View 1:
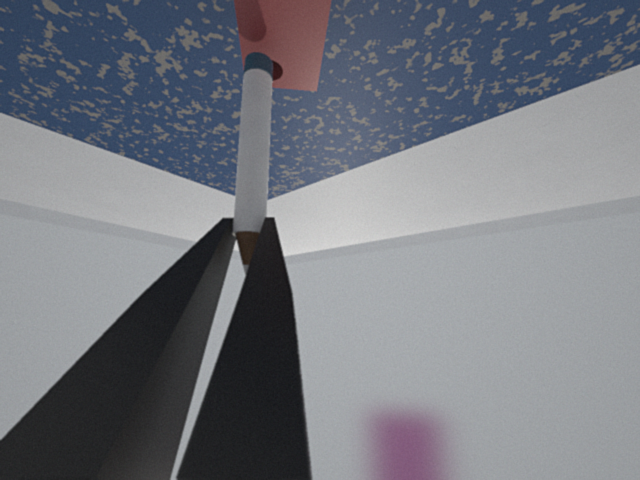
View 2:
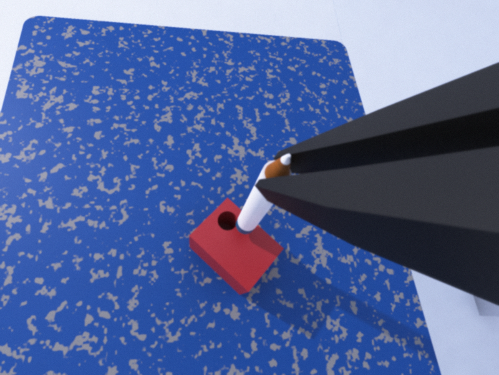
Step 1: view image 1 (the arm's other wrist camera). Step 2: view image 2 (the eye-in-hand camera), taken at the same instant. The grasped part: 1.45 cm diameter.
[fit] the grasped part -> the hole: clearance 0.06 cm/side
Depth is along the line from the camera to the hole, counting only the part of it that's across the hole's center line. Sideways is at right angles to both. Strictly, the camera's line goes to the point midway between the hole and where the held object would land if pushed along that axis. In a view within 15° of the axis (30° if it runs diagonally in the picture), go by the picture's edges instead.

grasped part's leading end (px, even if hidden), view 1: [258, 61]
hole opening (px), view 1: [269, 70]
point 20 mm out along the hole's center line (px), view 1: [267, 100]
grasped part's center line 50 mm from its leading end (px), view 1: [254, 147]
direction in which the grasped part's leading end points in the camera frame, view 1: [0.00, -0.97, 0.26]
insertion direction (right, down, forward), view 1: [0.00, -0.97, 0.26]
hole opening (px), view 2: [227, 220]
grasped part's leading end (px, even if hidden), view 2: [245, 225]
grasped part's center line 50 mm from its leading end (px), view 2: [258, 203]
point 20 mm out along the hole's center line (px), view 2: [230, 213]
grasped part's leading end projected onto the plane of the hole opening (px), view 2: [243, 227]
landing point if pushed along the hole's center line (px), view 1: [259, 50]
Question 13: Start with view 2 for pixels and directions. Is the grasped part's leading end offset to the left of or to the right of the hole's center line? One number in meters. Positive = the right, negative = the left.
0.0137
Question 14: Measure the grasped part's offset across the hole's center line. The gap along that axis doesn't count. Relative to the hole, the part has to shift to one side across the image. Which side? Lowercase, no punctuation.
left
